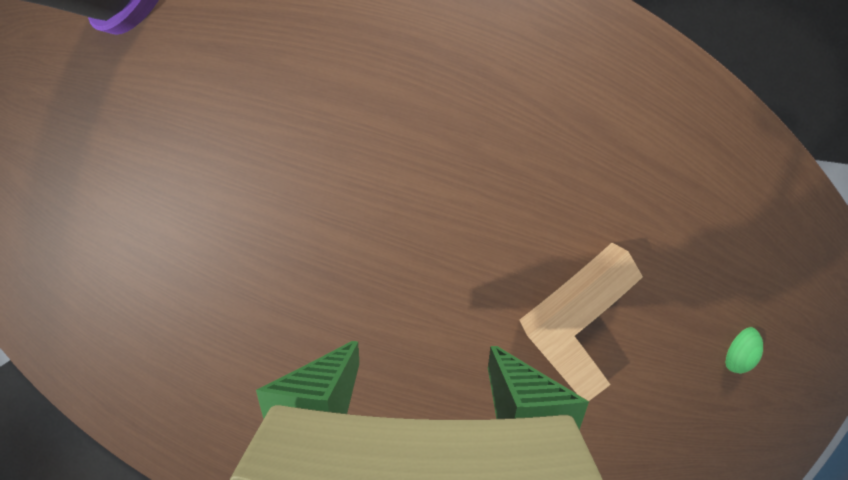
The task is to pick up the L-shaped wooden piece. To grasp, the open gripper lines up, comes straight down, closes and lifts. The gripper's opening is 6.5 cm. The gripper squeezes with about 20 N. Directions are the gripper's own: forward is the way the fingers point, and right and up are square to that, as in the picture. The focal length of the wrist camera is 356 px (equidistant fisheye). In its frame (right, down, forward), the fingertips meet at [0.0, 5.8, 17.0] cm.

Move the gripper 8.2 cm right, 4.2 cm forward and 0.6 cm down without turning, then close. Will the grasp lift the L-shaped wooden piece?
Yes

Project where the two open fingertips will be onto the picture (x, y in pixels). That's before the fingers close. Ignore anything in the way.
[505, 328] and [598, 325]

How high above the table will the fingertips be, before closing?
1.1 cm
